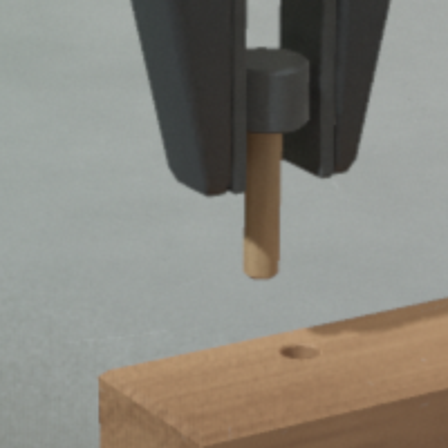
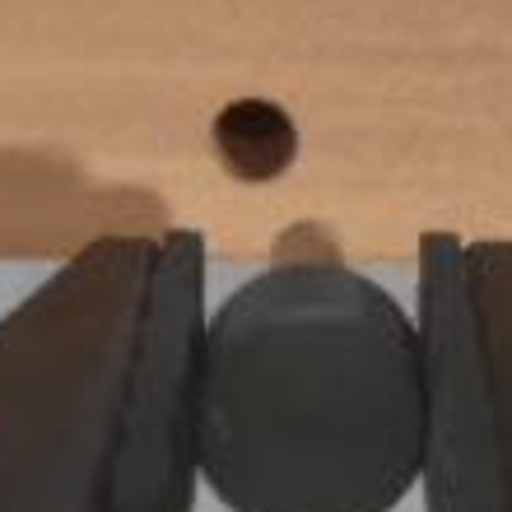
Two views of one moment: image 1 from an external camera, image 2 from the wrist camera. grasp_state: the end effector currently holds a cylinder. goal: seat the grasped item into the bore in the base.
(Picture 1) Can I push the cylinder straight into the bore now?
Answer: No. Shift the cylinder 5.3 mm right and 1.7 mm towards the camera. Then push it straight in.
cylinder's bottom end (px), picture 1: [261, 275]
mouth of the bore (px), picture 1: [300, 351]
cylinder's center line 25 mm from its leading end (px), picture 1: [264, 92]
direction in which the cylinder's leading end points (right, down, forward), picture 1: [-0.03, 0.89, 0.45]
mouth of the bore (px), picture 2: [251, 141]
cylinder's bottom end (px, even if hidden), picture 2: [309, 257]
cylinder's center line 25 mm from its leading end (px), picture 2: [310, 396]
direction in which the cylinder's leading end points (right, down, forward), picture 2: [0.01, -0.18, 0.98]
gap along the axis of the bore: 10.1 mm
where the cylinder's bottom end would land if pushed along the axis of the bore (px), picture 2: [309, 208]
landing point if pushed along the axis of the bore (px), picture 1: [260, 346]
